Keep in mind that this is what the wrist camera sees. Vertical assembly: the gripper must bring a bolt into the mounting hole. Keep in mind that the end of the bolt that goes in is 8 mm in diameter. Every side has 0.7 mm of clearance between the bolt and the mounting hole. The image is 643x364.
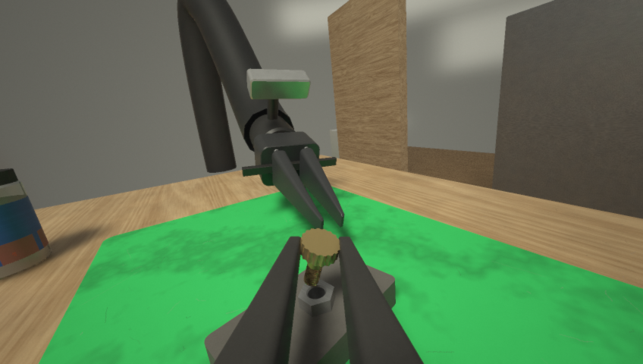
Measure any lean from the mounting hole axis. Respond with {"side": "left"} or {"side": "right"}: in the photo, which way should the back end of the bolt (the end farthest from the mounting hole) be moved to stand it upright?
{"side": "left"}

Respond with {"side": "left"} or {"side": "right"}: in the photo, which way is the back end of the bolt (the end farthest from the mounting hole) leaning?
{"side": "right"}

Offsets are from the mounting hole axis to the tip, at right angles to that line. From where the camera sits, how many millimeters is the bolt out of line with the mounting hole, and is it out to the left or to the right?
2.0 mm, to the left

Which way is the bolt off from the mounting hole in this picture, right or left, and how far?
Left, 2.0 mm

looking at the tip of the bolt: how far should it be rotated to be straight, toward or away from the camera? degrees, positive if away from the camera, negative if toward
-14°

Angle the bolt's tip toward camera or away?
toward

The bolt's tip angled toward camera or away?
away

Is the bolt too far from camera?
No

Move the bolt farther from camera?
Yes

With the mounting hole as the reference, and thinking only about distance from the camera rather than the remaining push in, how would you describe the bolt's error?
Closer to the camera than the target
